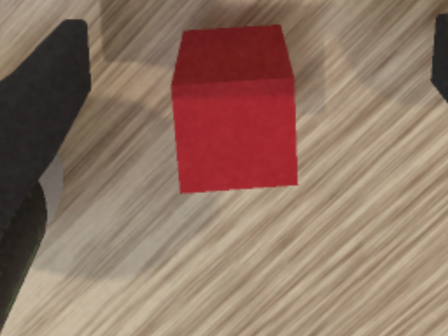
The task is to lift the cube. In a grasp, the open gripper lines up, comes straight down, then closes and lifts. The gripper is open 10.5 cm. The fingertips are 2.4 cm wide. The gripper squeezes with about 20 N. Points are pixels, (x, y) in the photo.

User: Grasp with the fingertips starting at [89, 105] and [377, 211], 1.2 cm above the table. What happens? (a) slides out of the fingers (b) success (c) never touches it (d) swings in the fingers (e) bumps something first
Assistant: a
